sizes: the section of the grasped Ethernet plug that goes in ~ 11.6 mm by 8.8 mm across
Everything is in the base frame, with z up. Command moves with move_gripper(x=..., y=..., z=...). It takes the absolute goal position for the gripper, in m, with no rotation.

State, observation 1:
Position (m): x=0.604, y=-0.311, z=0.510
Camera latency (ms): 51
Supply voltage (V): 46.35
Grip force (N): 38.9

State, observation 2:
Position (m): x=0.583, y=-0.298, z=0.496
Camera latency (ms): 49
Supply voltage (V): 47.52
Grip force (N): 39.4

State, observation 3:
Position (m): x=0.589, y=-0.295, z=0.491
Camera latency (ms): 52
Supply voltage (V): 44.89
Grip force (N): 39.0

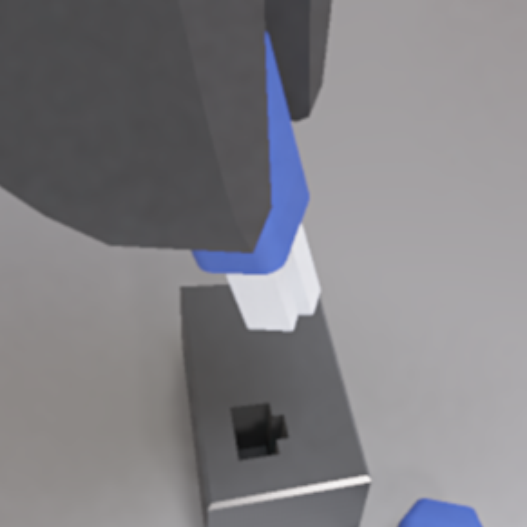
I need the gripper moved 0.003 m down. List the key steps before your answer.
Now at x=0.589, y=-0.295, z=0.491
Move by x=0.000, y=0.000, z=-0.003
x: 0.589 + 0.000 = 0.589
y: -0.295 + 0.000 = -0.295
z: 0.491 - 0.003 = 0.488
Final answer: move_gripper(x=0.589, y=-0.295, z=0.488)
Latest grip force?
39.0 N
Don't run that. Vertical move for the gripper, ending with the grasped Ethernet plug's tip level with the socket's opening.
move_gripper(x=0.589, y=-0.295, z=0.452)
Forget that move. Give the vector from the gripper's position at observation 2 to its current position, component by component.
x=0.006, y=0.003, z=-0.005
